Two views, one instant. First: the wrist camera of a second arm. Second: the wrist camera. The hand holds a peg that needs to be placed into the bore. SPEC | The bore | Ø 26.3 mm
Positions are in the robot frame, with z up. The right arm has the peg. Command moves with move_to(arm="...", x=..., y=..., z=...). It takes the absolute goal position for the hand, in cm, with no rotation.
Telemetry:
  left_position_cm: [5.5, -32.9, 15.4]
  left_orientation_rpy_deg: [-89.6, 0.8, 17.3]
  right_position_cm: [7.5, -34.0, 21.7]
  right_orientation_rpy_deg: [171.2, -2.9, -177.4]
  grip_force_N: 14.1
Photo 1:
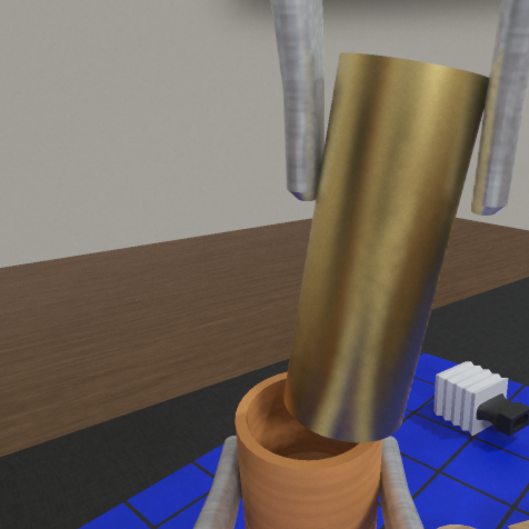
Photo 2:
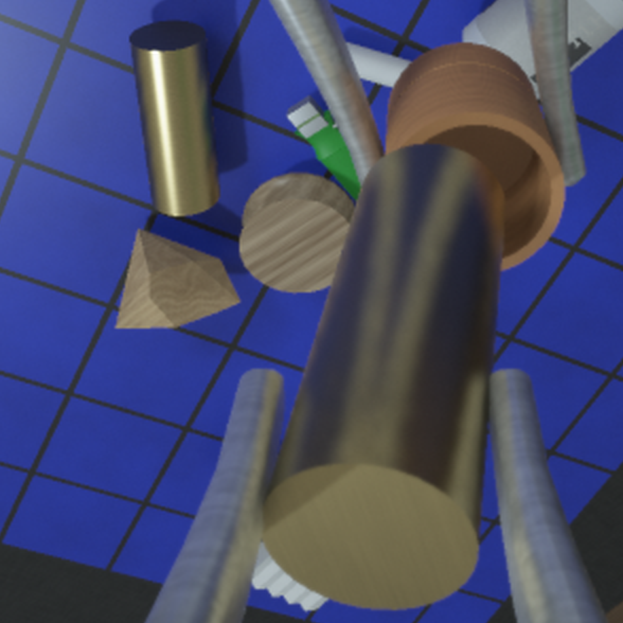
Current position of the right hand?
[7.5, -34.0, 21.7]
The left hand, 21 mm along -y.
move_to(arm="left", x=5.5, y=-35.0, z=15.4)
